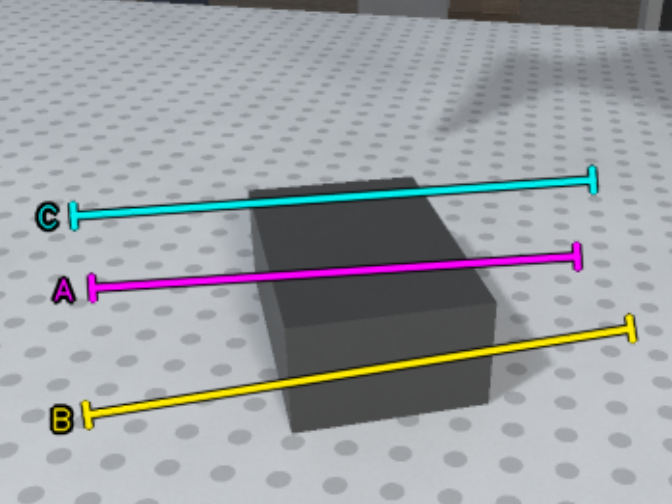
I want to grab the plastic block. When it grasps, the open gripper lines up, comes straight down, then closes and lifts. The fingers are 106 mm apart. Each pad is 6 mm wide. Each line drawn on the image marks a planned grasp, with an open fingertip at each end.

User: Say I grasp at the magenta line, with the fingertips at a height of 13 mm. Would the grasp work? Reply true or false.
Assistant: true
